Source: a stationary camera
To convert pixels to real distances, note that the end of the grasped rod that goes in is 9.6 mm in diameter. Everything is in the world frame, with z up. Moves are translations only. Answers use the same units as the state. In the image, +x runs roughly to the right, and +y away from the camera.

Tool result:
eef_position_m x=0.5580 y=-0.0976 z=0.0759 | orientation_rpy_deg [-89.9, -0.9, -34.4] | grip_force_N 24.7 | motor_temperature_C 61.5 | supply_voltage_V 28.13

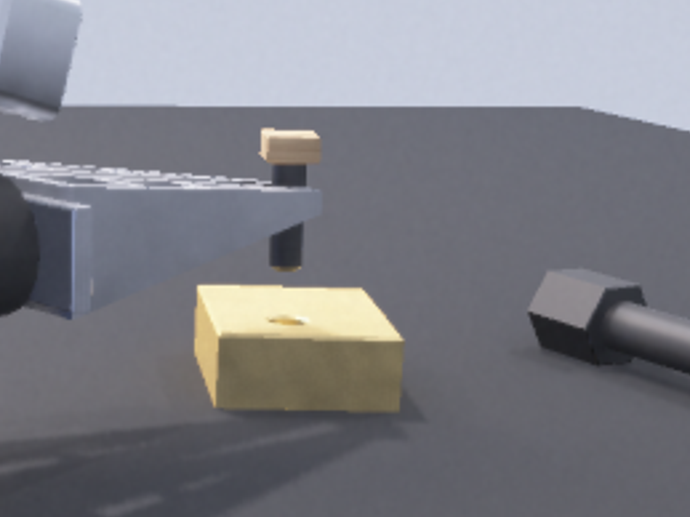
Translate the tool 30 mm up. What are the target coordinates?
x=0.5580 y=-0.0976 z=0.1059
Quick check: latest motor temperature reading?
61.5 C
